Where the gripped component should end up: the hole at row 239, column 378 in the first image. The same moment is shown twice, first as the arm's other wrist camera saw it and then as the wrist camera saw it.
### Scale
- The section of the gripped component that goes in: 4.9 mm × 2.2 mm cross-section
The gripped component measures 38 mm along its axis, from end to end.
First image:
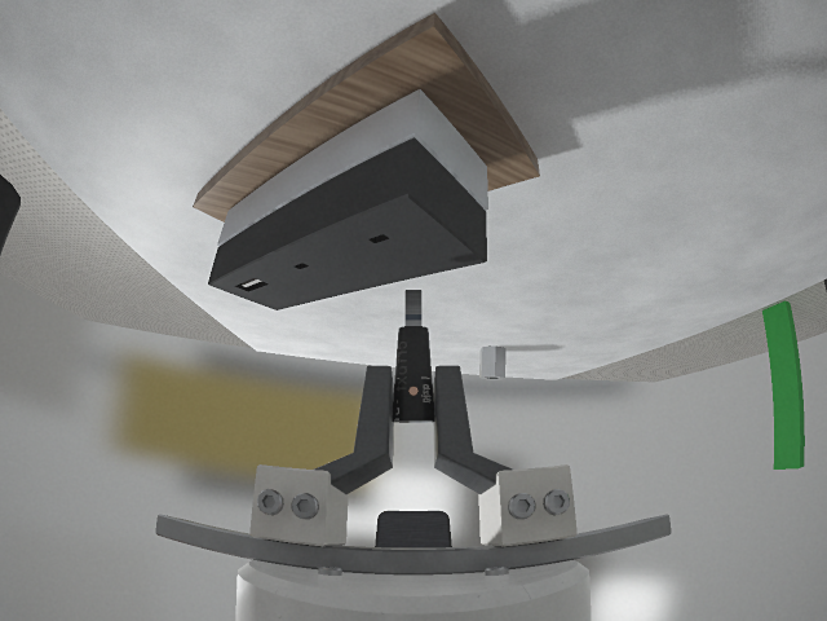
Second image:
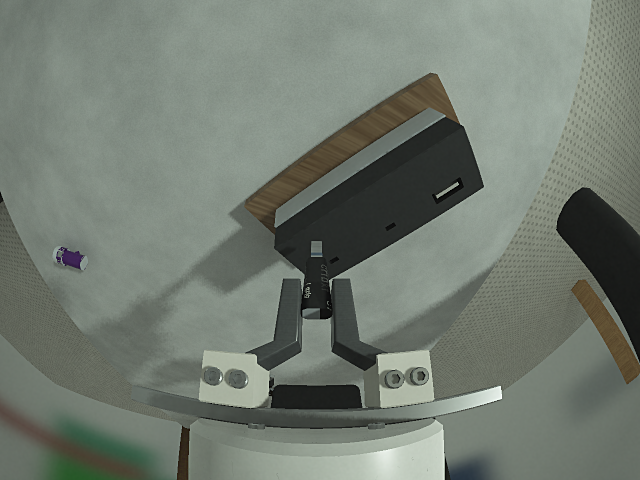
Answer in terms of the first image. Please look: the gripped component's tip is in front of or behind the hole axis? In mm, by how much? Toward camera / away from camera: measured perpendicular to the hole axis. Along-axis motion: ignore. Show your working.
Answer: The first image: tip at [413, 291], hole at [378, 239]
The second image: tip at [316, 242], hole at [333, 260]
Let g be the gap along the axis, d the offset away from the first image's camera, and s the offset to the right in the first image
s ≈ 11.1 mm
In the first image it looks 14.1 mm out along the axis: 0.88 g + 0.48 d - 0.03 s = 14.1
In the second image it looks -9.3 mm out along the axis: 0.69 g - 0.7 d - 0.18 s = -9.3
Solving: g = 7.0 mm, d = 17.3 mm
Answer: Behind, 17.3 mm
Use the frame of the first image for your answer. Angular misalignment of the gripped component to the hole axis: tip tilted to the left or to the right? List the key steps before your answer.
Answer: Tip at [413, 291]
30 mm back along its center line: [413, 392]
If it were straight, that would be at [405, 392]
The difference has a component of 7.7 px to the right
At about 3.62 px/mm, that's 7.7 / 3.62 = 2.1 mm
Its tail end leans asin(2.1 / 30) = 4° that way, so its tip points to the left
Answer: Left
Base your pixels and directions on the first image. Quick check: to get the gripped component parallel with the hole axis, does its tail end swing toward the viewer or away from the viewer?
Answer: Away
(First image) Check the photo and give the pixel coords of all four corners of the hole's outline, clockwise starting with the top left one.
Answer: [367, 239], [383, 234], [390, 238], [374, 243]
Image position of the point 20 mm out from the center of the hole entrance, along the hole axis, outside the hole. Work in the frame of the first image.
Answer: [369, 311]
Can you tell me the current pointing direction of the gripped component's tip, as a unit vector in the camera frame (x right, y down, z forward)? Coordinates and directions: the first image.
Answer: [0.00, -0.94, 0.35]
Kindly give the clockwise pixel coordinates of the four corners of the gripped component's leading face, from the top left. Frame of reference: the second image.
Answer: [311, 240], [321, 240], [321, 244], [311, 244]
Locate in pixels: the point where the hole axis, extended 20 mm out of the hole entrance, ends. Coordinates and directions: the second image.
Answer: [339, 289]
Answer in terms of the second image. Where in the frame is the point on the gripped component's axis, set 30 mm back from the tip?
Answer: [316, 295]
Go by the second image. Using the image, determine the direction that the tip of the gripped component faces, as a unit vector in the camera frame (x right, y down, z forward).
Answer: [0.00, -0.65, 0.76]
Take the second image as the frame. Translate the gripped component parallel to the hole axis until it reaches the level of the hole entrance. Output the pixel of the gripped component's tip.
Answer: [315, 233]
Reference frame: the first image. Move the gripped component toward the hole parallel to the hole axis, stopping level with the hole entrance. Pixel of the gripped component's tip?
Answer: [415, 270]
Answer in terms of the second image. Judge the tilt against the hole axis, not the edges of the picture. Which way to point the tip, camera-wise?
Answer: Away from the camera.
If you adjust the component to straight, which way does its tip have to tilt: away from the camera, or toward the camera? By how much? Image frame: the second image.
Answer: Away from the camera, 2 degrees
